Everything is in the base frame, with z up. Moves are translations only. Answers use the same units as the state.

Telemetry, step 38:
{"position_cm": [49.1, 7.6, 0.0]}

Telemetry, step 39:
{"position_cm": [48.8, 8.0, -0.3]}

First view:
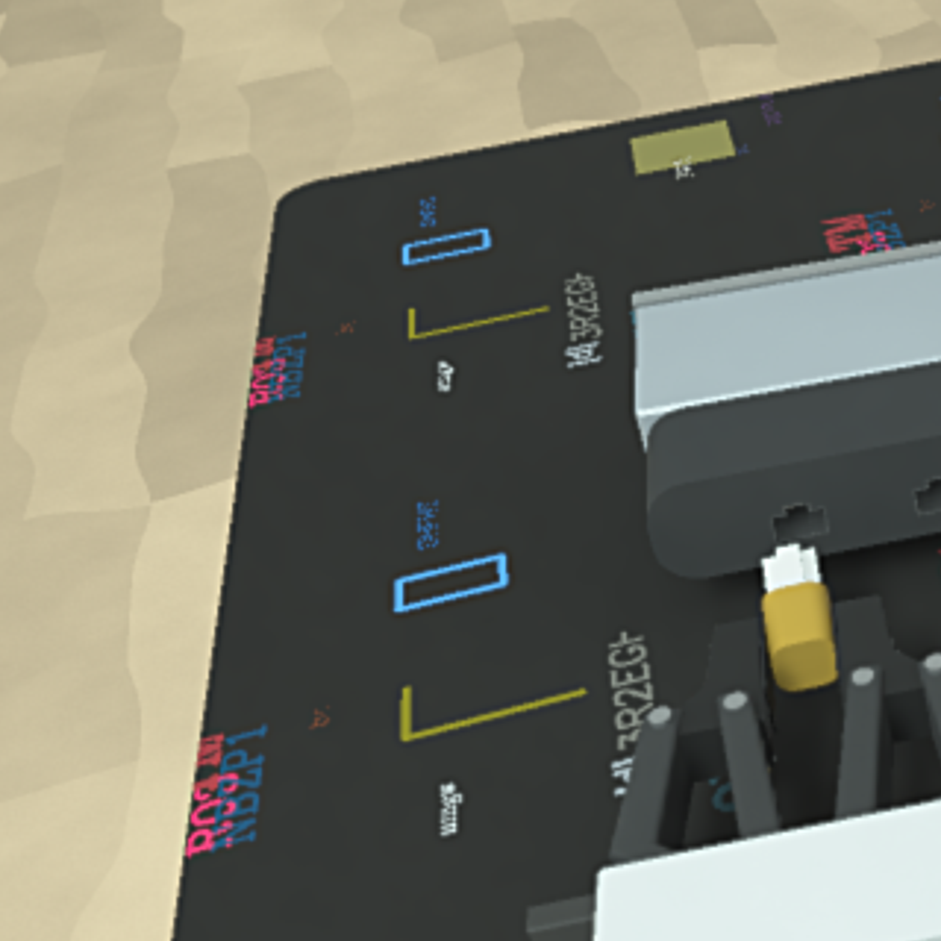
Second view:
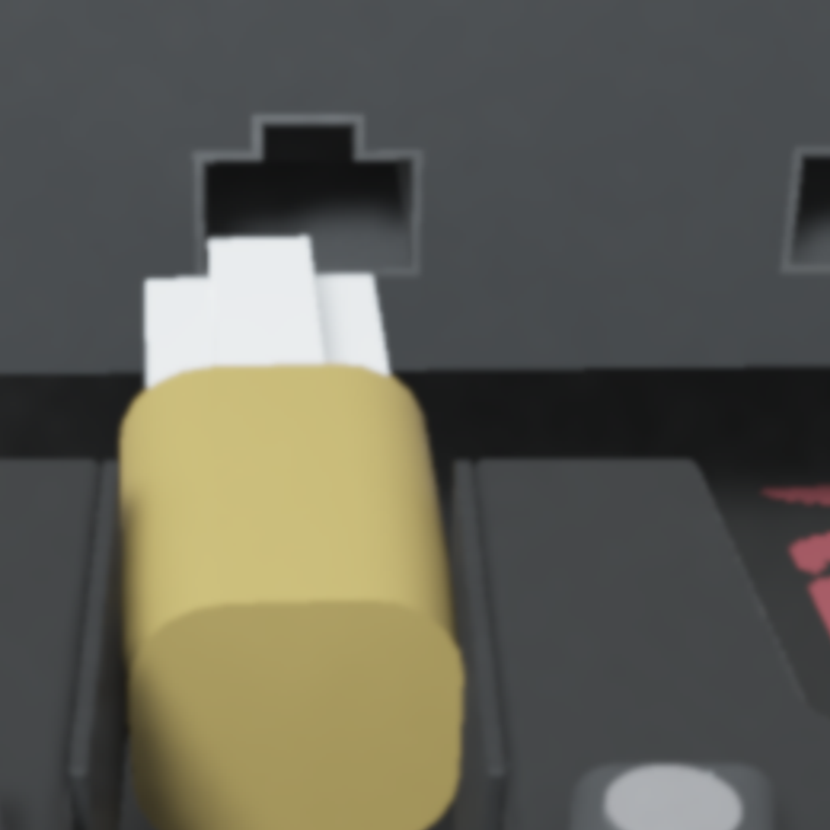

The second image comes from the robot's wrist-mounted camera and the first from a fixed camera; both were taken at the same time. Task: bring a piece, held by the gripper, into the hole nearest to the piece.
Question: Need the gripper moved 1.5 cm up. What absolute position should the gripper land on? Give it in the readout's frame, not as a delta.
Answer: [48.8, 8.0, 1.2]
